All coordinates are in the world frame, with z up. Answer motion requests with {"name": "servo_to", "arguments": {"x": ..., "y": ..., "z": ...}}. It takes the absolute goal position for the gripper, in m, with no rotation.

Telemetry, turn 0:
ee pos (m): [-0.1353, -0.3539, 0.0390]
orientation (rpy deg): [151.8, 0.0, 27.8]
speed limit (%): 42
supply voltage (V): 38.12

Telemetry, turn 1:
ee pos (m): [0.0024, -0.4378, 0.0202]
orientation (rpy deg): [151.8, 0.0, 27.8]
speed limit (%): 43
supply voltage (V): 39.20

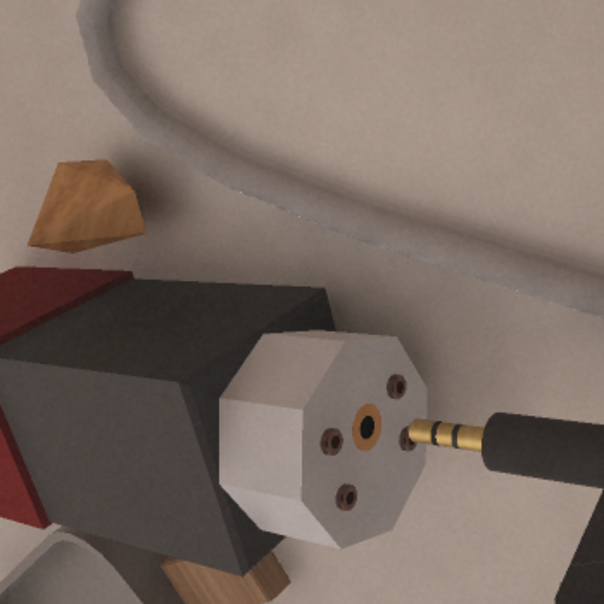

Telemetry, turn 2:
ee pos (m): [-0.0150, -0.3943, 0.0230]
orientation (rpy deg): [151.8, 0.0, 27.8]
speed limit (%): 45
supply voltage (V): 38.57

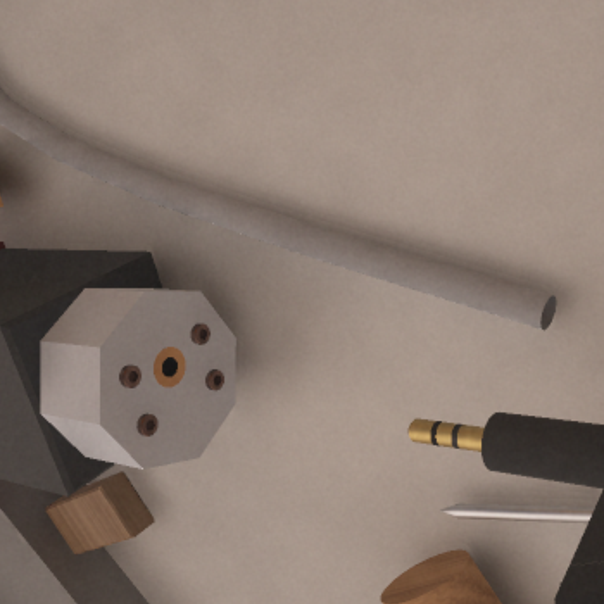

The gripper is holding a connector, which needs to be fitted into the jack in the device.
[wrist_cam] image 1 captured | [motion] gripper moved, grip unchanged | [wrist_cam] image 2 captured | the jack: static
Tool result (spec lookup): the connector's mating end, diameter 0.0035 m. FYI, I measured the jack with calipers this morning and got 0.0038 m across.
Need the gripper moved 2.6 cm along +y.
{"name": "servo_to", "arguments": {"x": -0.0150, "y": -0.3683, "z": 0.0230}}
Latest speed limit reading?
45%
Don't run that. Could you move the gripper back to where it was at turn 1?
{"name": "servo_to", "arguments": {"x": 0.0024, "y": -0.4378, "z": 0.0202}}
